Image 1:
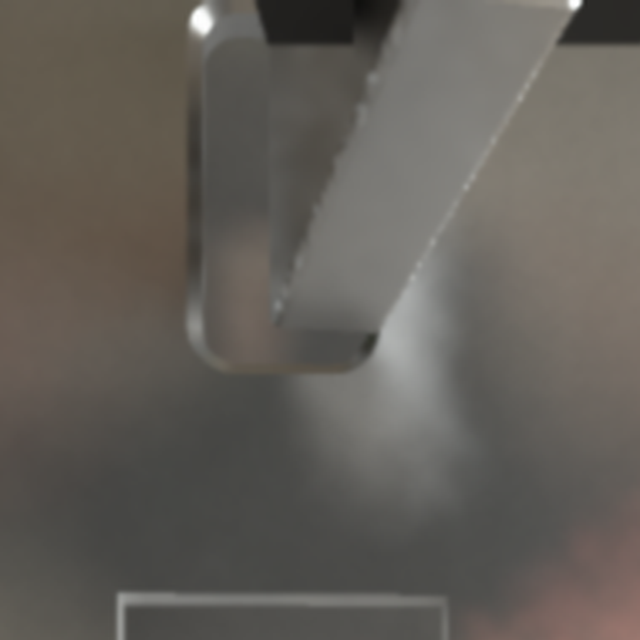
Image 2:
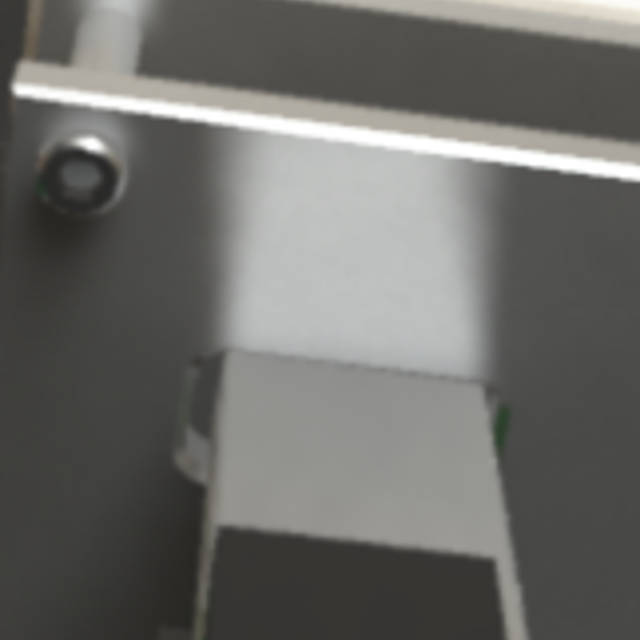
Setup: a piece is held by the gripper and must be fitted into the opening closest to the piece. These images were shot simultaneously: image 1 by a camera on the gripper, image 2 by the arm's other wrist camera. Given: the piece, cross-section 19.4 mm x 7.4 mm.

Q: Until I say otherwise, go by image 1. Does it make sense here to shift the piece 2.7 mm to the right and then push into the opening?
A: Not yet. That move goes the wrong way. Swing the piece's rear end 8° to the left, pivoting on its leading end. Shift the piece 2.7 mm to the left. Then push it straight in.
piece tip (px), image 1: (325, 180)
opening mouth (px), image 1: (284, 183)
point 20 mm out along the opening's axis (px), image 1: (283, 35)
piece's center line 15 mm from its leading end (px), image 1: (370, 72)
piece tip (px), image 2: (347, 409)
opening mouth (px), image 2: (341, 432)
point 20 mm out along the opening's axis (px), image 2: (342, 618)
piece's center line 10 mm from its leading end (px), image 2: (350, 478)
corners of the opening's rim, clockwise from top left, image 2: (199, 354), (503, 393), (477, 507), (181, 471)
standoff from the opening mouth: 0.7 mm
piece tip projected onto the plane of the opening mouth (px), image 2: (347, 403)
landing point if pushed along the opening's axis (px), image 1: (325, 185)
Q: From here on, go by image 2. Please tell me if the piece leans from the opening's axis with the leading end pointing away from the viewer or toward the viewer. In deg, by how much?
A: 8° away
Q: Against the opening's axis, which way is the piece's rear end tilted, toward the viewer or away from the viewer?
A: toward
